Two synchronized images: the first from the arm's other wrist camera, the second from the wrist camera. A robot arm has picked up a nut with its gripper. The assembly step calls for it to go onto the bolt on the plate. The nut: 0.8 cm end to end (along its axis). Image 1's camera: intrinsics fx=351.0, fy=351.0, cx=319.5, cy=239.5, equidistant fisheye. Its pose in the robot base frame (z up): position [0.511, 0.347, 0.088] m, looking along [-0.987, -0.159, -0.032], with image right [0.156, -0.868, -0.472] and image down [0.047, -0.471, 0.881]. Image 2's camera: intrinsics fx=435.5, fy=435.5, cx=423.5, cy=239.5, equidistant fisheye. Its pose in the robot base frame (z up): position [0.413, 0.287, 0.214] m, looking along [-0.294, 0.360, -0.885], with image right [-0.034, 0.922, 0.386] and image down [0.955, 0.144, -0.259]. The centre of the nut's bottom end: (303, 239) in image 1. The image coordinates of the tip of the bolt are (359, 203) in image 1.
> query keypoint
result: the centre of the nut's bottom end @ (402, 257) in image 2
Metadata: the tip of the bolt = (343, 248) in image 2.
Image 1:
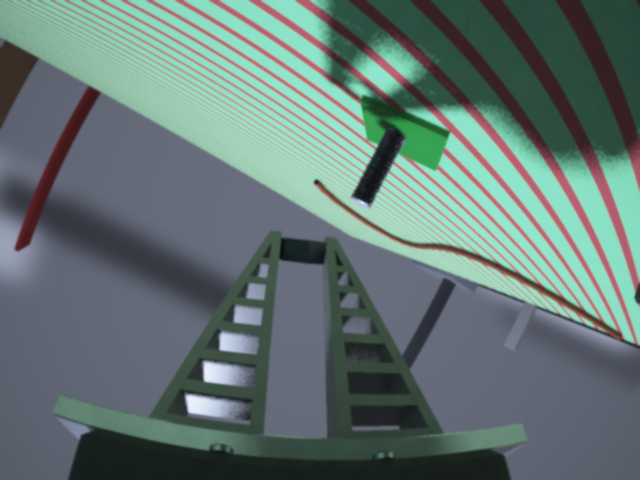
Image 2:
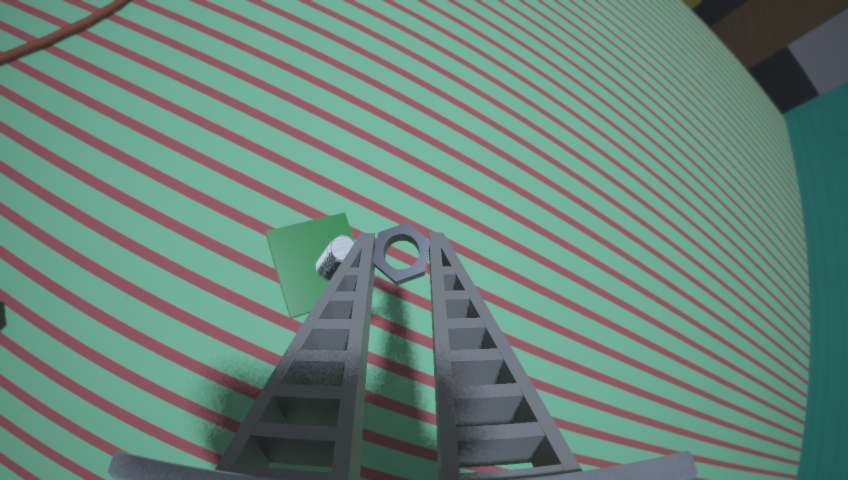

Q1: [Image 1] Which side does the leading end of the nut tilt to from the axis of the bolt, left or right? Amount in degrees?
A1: Left, 22°

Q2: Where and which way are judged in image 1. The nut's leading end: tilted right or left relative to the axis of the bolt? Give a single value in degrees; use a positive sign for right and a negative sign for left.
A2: -22

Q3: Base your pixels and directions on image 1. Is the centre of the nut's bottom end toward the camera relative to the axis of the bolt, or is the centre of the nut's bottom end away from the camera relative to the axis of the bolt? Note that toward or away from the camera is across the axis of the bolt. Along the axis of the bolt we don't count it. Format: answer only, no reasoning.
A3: Toward

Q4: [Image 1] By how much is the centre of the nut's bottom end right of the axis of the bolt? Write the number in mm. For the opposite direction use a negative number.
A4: -13

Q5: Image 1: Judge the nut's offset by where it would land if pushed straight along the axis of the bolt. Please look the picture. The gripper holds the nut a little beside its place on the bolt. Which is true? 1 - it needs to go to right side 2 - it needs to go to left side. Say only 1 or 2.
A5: 1

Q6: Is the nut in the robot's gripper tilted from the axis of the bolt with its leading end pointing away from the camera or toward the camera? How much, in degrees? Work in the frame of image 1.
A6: Toward, 1°
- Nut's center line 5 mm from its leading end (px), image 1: (302, 252)
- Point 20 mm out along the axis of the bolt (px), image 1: (337, 246)
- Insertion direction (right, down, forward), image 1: [0.47, -0.88, 0.03]
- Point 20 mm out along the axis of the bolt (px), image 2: (356, 233)
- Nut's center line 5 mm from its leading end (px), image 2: (401, 253)
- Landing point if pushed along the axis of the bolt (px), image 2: (379, 271)
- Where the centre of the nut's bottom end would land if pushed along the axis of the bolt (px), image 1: (333, 184)

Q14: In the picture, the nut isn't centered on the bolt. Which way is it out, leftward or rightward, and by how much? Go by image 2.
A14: Rightward, 14 mm

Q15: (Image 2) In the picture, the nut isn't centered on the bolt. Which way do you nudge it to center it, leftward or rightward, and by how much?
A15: Leftward, 14 mm
